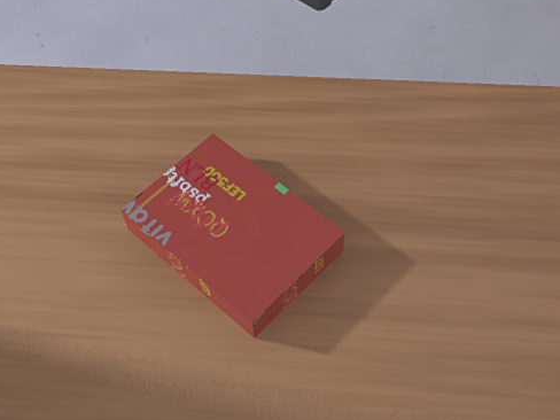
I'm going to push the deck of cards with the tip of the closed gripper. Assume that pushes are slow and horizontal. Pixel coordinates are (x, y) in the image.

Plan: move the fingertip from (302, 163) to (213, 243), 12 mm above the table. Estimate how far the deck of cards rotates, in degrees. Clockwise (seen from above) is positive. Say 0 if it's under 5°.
0
